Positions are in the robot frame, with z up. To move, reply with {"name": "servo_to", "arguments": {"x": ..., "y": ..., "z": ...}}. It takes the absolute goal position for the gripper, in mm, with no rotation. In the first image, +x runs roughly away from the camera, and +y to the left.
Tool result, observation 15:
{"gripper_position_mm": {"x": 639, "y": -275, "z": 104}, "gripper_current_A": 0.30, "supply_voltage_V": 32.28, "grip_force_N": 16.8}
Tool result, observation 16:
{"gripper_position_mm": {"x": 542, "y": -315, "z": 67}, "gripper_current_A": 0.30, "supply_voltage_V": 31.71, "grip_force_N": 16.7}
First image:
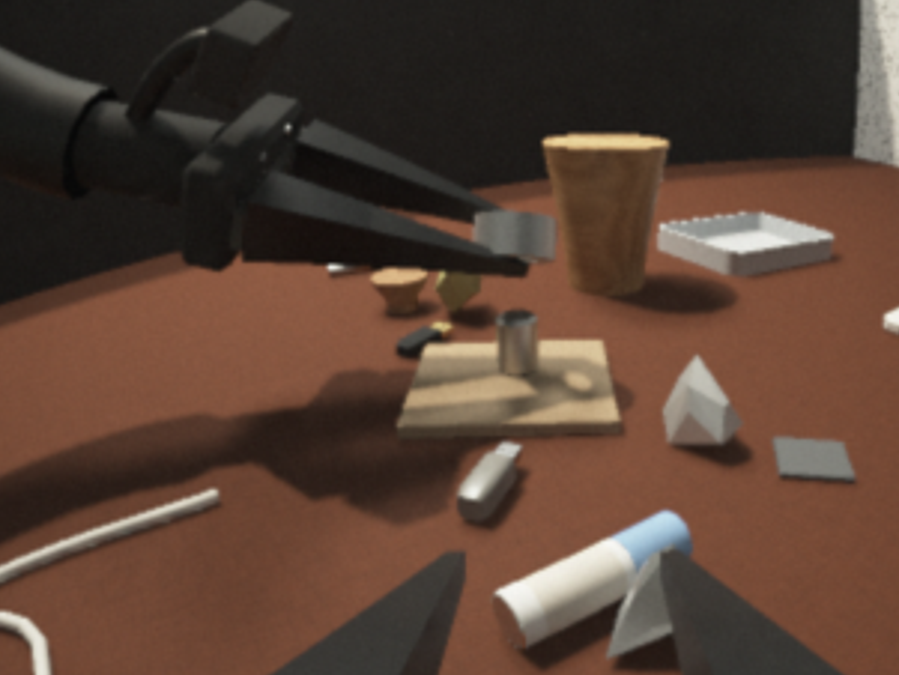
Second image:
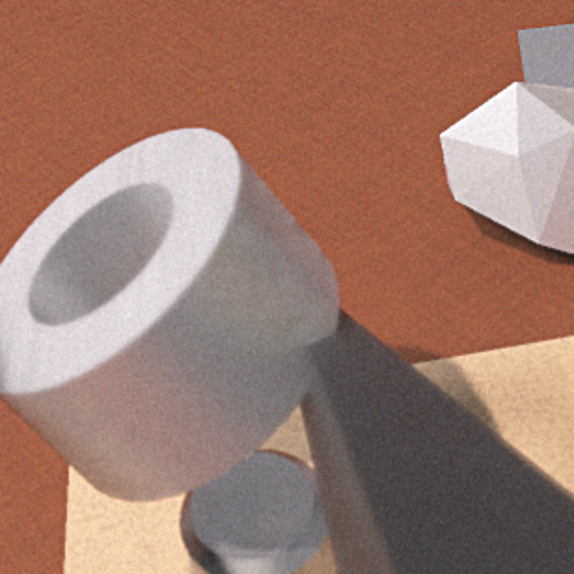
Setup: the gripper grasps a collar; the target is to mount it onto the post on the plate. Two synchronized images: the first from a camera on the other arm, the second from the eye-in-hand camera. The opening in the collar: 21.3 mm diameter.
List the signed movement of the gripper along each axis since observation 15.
{"x": -97, "y": -40, "z": -37}

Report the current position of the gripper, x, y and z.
{"x": 542, "y": -315, "z": 67}

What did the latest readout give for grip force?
16.7 N
